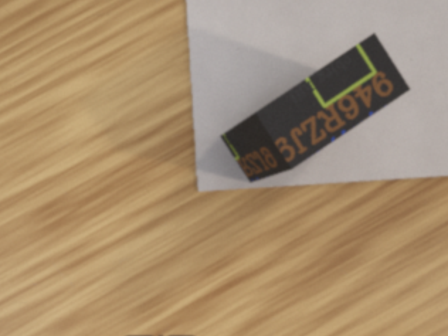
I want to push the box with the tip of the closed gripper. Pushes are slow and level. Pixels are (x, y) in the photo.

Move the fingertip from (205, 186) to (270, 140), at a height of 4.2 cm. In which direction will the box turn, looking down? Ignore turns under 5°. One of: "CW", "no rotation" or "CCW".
no rotation
